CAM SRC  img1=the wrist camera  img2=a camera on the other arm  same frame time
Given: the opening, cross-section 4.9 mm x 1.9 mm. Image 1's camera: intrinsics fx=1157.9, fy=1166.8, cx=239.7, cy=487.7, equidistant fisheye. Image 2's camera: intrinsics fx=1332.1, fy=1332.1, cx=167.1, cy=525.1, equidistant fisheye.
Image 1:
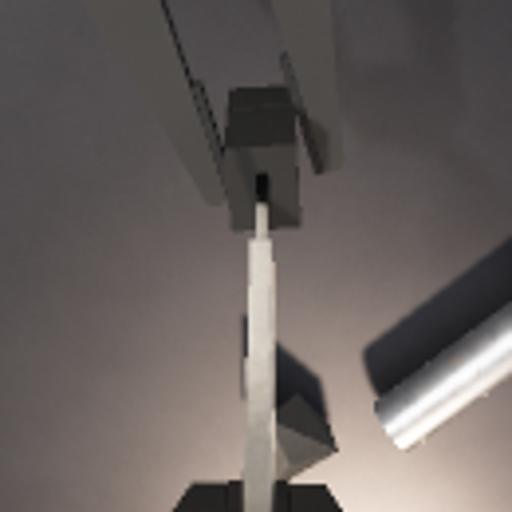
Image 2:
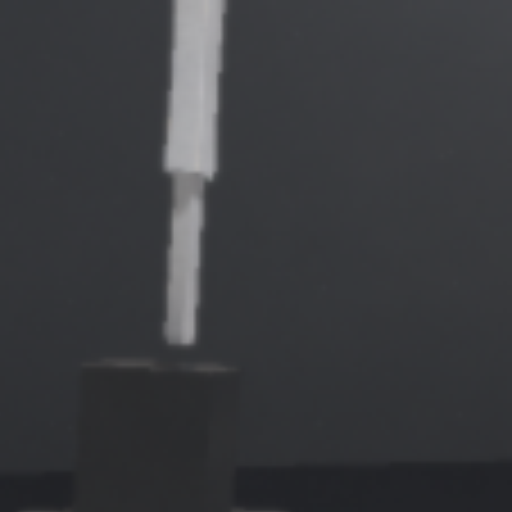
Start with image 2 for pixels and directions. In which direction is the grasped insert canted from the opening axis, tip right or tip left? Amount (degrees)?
0°
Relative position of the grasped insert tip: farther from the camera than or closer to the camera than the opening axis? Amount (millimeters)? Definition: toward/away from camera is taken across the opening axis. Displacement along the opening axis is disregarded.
3.3 mm farther
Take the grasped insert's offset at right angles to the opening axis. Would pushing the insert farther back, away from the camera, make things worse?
Yes
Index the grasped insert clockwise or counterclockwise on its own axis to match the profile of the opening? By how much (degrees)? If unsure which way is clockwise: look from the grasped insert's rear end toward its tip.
Unclear from this view: somewhere between 14° clockwise and 19° counterclockwise. A closer look or another angle would help.
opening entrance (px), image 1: (263, 188)
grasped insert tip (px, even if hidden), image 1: (262, 216)
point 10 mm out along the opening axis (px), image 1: (262, 220)
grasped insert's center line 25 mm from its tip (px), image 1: (261, 305)
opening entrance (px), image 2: (165, 365)
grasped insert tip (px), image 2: (179, 343)
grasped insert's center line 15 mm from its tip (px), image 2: (190, 163)
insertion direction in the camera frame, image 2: [-0.06, 0.98, 0.16]
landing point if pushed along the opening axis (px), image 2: (178, 364)
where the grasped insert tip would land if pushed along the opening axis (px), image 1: (262, 210)
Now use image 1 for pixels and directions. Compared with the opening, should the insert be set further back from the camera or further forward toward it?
Further forward
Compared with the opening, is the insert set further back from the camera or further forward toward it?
Further back
